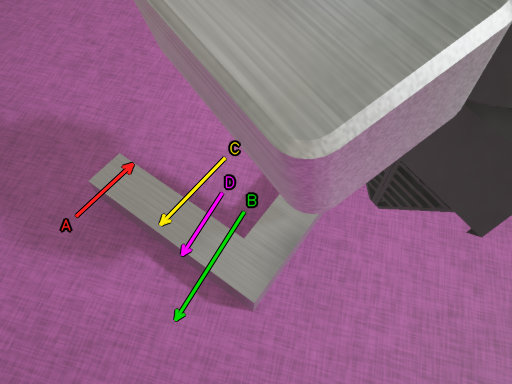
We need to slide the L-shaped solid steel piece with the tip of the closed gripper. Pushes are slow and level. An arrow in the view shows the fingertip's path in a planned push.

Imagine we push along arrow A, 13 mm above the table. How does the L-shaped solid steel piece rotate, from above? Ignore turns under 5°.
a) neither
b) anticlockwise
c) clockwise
c
